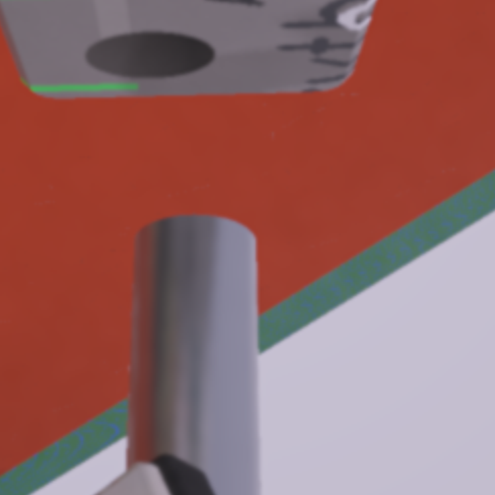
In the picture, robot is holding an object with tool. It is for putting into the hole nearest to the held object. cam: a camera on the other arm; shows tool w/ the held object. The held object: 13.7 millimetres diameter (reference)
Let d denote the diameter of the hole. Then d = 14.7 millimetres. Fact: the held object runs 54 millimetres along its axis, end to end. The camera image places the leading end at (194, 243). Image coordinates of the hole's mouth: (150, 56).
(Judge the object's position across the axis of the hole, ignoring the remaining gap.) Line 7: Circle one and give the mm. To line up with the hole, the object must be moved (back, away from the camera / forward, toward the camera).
Forward, toward the camera, 8 mm

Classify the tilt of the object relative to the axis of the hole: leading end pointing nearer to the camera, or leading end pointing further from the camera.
Further

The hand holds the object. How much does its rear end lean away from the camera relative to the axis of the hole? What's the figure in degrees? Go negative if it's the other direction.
-14

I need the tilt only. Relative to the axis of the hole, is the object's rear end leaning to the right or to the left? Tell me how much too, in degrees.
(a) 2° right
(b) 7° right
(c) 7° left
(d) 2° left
d

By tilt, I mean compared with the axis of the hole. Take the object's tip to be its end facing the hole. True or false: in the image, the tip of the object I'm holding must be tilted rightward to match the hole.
False
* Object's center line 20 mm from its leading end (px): (193, 417)
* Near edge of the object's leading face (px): (195, 214)
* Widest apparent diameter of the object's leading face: 121 px
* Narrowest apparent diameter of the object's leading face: 55 px
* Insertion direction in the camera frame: [-0.02, -0.93, 0.36]
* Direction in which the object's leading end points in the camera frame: [0.01, -0.82, 0.57]
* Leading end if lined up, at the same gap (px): (152, 228)
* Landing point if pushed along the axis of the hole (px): (190, 78)
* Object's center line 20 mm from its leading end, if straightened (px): (199, 426)
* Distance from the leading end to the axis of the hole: 9 mm
